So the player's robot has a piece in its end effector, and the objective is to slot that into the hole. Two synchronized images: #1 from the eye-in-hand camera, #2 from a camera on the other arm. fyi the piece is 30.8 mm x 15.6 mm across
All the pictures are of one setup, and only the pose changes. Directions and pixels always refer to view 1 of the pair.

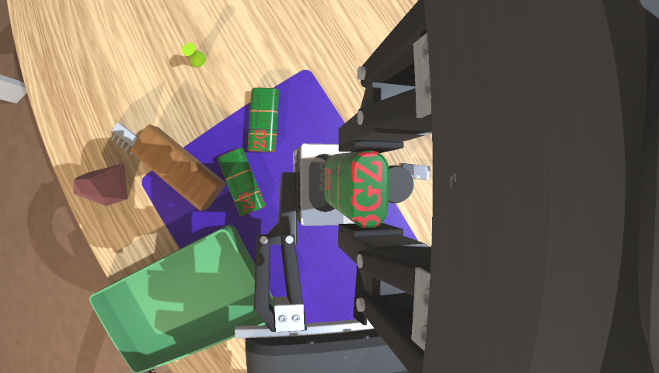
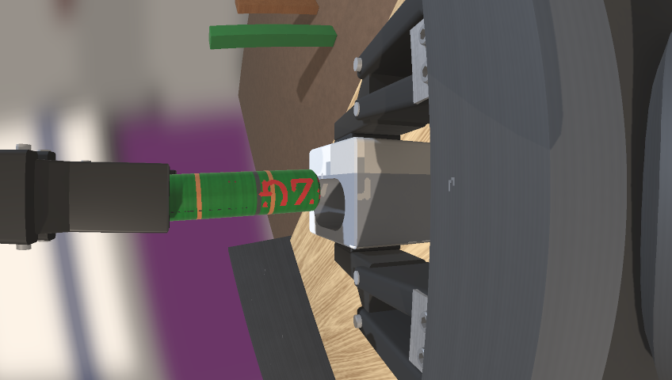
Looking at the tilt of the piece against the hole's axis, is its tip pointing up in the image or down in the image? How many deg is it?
4° up
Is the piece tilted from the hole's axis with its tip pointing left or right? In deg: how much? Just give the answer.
3° right
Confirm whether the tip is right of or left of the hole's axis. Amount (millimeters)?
5 mm right
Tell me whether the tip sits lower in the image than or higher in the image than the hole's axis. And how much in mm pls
1 mm higher
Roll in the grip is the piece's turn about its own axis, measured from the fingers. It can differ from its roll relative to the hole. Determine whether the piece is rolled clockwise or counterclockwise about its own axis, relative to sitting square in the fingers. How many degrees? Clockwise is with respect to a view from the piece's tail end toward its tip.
0°
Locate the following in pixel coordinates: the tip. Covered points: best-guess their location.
[337, 180]
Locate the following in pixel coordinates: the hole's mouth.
[325, 182]
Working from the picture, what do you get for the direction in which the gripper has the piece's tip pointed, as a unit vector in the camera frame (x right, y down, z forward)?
[-0.17, -0.06, 0.98]

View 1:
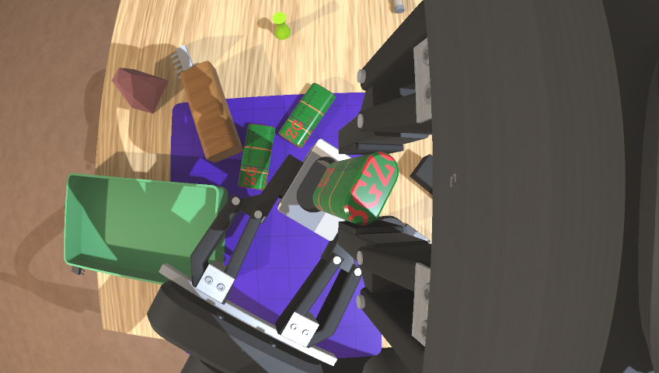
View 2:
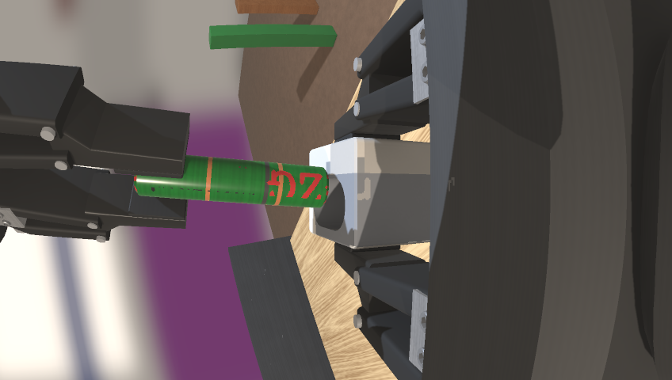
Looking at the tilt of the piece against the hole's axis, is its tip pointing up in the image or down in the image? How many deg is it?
0°
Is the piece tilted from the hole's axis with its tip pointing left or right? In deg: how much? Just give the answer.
5° left
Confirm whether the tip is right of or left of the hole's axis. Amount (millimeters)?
6 mm right
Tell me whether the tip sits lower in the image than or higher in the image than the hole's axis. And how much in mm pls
1 mm lower
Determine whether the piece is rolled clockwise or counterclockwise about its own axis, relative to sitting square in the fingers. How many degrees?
29° clockwise
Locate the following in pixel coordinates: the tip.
[331, 186]
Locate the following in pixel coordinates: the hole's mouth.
[320, 184]
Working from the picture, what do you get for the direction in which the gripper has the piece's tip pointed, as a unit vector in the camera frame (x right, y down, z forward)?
[-0.23, 0.00, 0.97]
